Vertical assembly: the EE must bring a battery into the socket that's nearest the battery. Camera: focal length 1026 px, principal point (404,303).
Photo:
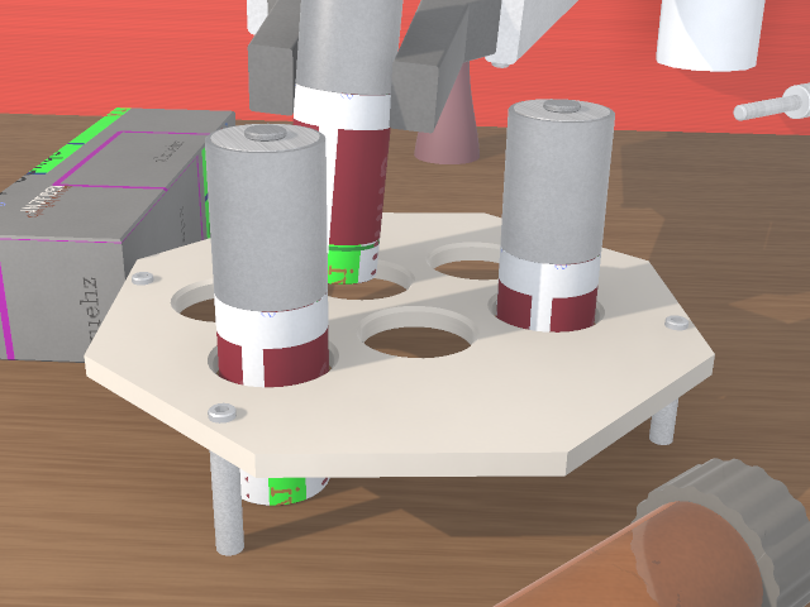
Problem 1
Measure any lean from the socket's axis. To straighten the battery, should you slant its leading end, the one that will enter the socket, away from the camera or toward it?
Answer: away

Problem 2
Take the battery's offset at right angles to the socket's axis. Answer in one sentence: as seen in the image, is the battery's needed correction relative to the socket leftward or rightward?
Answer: Its needed correction is rightward.

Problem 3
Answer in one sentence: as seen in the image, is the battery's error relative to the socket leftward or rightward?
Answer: Its error is leftward.

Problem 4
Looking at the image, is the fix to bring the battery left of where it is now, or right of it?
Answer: The fix is to bring it right.

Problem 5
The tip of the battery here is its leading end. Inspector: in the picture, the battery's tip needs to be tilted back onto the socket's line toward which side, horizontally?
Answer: Right
